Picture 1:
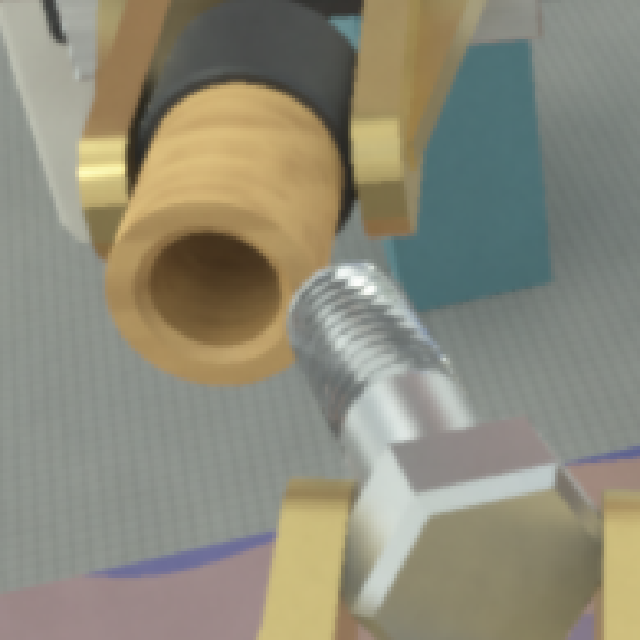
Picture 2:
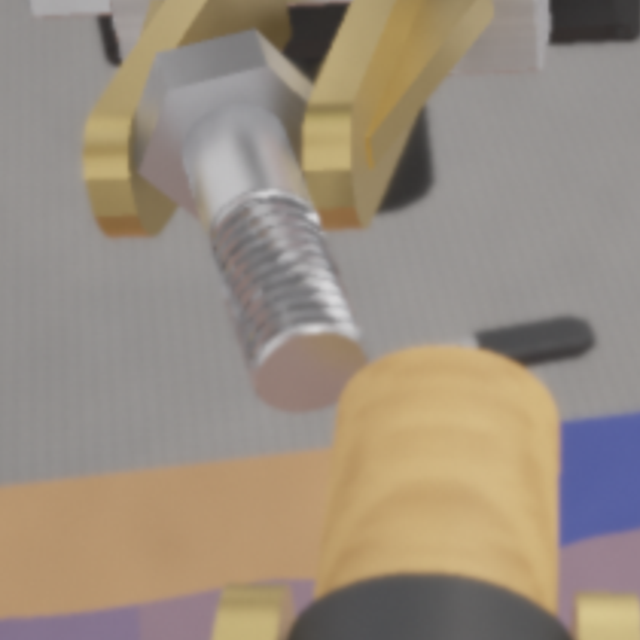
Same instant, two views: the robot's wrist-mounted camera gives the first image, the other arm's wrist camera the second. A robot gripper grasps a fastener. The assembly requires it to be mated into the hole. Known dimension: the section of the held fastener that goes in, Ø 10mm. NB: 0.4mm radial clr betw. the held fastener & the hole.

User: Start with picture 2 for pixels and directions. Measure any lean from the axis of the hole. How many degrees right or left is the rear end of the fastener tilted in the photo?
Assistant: 20° left.
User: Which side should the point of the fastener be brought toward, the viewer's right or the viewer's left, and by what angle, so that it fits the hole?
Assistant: The viewer's left, 20°
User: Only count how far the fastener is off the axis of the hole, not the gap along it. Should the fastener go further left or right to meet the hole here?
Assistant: right
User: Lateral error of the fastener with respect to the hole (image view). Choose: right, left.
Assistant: Left
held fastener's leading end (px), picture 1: (345, 315)
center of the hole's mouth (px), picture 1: (213, 297)
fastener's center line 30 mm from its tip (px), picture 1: (465, 535)
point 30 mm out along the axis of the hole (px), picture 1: (149, 532)
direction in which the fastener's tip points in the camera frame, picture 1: [-0.34, -0.55, 0.77]
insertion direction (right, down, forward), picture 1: [0.00, -0.61, 0.79]
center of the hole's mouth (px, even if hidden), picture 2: (447, 423)
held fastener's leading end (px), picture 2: (311, 372)
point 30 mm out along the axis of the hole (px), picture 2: (464, 174)
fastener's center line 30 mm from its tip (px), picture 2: (233, 143)
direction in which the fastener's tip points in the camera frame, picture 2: [0.29, 0.76, -0.58]
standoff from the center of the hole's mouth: 4.7 mm
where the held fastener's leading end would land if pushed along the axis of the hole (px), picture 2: (305, 416)
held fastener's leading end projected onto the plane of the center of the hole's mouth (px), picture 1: (350, 284)
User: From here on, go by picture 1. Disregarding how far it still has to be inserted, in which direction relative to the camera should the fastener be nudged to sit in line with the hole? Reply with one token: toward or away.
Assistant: away
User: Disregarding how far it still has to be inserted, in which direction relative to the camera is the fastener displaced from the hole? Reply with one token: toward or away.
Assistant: toward
